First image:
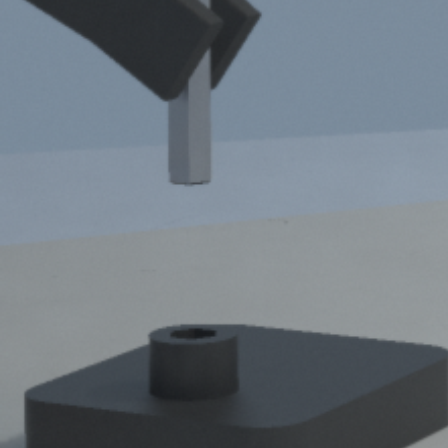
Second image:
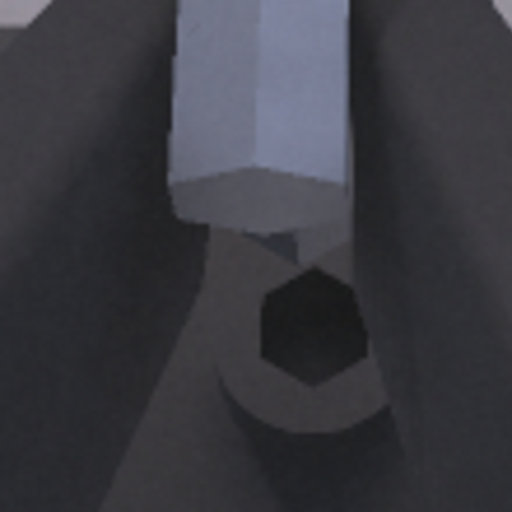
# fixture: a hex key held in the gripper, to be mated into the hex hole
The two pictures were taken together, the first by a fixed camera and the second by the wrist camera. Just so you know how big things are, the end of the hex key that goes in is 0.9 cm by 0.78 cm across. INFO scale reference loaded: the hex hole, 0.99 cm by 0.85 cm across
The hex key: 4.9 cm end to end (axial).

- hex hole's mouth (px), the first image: [193, 333]
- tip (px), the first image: [190, 181]
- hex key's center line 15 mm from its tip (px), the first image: [189, 102]
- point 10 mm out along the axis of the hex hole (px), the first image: [192, 281]
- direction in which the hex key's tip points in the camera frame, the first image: [0.00, 0.99, 0.11]
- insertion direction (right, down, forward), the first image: [0.00, 0.99, 0.11]
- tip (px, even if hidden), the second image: [301, 204]
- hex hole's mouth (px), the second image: [314, 326]
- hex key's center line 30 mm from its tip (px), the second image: [282, 18]
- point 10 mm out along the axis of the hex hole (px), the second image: [310, 288]
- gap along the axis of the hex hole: 29.1 mm
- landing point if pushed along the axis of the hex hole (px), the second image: [313, 327]
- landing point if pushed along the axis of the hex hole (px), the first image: [192, 333]
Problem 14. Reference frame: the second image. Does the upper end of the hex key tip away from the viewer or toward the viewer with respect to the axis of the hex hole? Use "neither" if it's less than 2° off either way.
neither
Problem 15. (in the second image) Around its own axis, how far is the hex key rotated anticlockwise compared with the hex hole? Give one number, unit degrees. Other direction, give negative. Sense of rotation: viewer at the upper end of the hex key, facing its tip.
0
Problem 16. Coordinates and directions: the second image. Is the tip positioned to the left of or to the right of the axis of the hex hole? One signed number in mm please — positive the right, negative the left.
-0.1
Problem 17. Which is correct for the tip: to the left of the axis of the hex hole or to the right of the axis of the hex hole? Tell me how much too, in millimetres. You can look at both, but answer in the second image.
left, 0.1 mm
